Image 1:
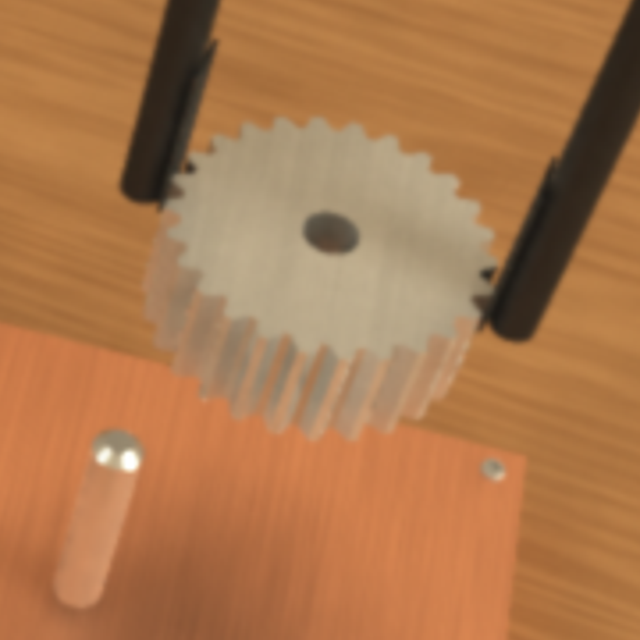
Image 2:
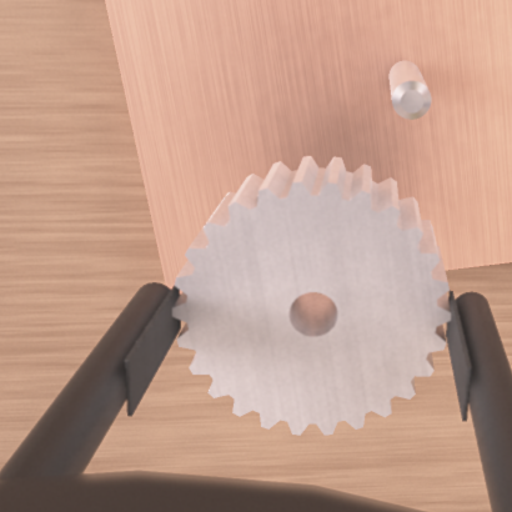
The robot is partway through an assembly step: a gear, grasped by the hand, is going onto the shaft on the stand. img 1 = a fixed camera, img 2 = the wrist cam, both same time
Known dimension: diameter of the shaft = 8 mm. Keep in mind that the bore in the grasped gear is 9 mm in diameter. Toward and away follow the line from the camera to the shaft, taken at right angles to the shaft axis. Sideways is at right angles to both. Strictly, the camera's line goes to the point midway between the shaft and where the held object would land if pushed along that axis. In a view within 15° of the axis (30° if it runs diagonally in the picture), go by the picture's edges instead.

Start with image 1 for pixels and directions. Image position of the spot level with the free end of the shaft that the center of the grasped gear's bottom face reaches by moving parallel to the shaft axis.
[299, 320]

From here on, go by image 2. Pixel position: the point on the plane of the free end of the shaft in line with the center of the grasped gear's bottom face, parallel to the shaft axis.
[321, 271]

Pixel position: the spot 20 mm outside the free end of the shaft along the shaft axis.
[417, 119]

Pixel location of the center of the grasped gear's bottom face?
[321, 274]

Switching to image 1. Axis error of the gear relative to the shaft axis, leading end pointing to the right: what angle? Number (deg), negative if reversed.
0

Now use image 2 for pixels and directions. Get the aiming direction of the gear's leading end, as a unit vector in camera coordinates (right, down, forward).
[-0.07, -0.26, 0.96]

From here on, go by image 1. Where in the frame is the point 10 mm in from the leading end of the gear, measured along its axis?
[315, 274]

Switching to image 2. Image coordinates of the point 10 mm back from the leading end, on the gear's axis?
[317, 293]

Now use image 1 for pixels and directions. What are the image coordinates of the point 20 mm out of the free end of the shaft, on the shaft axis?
[144, 360]

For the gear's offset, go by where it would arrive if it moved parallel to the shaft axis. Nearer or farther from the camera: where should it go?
nearer

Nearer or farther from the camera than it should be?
farther

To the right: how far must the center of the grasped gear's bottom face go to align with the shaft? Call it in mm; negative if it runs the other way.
-20.4

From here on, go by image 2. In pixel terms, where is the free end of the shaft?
[412, 101]

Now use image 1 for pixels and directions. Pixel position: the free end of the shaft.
[119, 442]

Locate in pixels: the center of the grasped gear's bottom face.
[300, 315]
